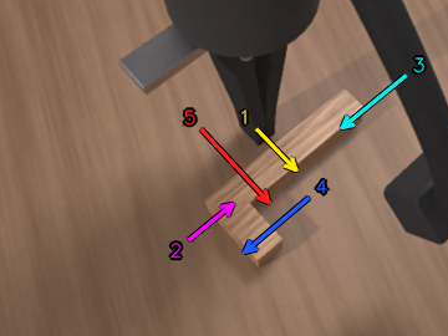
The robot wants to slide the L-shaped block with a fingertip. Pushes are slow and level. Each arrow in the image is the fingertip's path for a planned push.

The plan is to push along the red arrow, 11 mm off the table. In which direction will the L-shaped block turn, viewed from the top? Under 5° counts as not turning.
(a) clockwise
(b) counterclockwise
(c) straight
b
